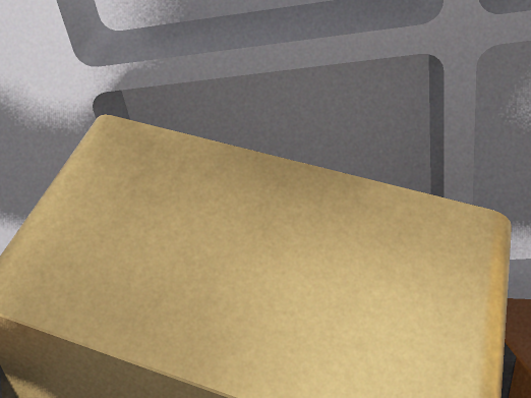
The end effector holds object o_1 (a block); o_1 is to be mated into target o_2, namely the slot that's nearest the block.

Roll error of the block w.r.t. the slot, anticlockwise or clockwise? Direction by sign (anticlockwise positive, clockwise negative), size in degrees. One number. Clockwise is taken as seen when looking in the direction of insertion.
-13

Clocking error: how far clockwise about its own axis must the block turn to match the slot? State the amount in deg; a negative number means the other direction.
-13

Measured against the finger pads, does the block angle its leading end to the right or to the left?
Right

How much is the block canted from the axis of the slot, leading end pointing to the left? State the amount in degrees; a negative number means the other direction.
-13

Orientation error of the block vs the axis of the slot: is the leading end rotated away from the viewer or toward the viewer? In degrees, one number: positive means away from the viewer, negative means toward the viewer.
-13

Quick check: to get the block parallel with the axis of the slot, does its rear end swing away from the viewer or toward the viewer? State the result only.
Toward
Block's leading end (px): [275, 276]
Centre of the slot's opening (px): [279, 214]
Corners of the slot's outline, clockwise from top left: [87, 94], [443, 50], [444, 317], [165, 327]
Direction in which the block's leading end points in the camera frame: [0.35, -0.69, 0.63]
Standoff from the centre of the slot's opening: 16.6 mm
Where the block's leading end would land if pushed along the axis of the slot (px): [279, 214]
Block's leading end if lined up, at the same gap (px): [275, 276]
